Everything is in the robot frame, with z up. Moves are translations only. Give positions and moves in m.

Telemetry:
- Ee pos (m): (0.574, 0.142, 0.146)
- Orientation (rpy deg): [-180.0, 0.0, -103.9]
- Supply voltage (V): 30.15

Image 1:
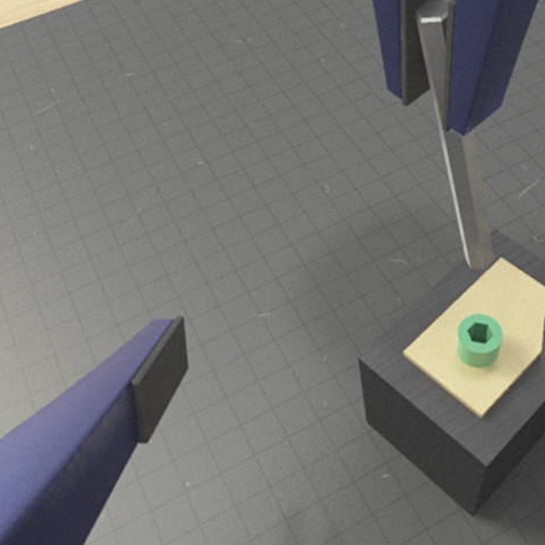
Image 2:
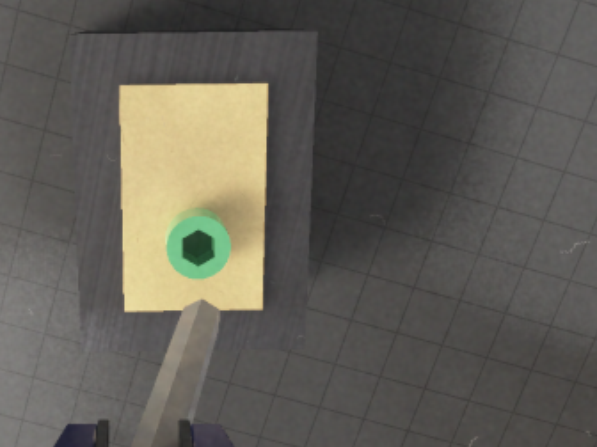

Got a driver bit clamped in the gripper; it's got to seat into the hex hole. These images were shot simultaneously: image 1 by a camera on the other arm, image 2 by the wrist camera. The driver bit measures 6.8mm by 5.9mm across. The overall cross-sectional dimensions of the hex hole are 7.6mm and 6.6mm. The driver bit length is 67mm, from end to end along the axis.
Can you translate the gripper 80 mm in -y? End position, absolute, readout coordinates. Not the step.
(0.574, 0.062, 0.146)
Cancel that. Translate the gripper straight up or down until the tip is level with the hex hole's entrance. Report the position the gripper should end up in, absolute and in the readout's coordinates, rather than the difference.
(0.574, 0.142, 0.108)
